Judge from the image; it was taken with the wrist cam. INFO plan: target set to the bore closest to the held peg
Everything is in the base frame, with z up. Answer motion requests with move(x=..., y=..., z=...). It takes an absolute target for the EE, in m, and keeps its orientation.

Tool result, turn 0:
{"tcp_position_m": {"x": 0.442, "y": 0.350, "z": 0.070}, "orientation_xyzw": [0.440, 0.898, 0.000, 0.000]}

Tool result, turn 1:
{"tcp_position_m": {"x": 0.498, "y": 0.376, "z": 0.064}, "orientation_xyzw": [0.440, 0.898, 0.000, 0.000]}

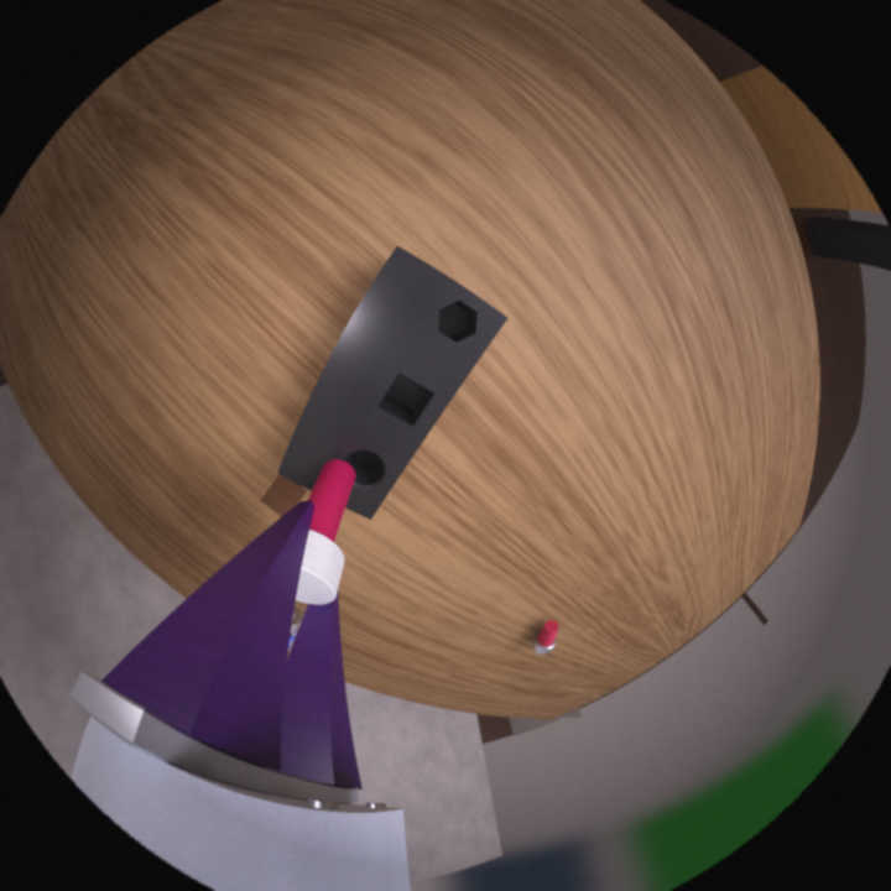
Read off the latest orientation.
[0.440, 0.898, 0.000, 0.000]
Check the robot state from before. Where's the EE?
{"x": 0.498, "y": 0.376, "z": 0.064}
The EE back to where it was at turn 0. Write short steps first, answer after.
Now at {"x": 0.498, "y": 0.376, "z": 0.064}
Move by {"x": -0.056, "y": -0.026, "z": 0.006}
x: 0.498 - 0.056 = 0.442
y: 0.376 - 0.026 = 0.350
z: 0.064 + 0.006 = 0.070
Answer: move(x=0.442, y=0.350, z=0.070)
